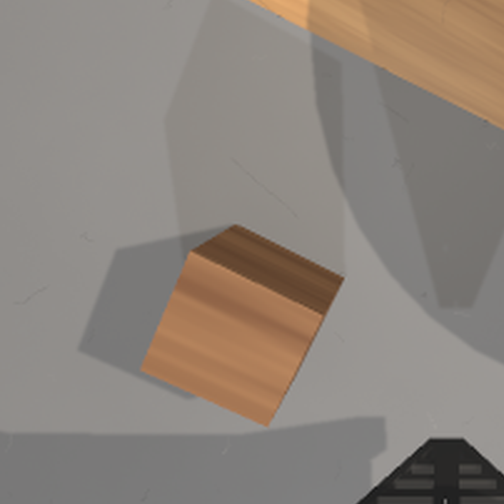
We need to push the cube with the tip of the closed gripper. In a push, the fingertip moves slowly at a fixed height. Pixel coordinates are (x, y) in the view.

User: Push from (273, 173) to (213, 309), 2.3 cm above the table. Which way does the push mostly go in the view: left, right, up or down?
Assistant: down

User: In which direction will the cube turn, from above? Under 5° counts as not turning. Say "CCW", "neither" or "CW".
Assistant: CCW
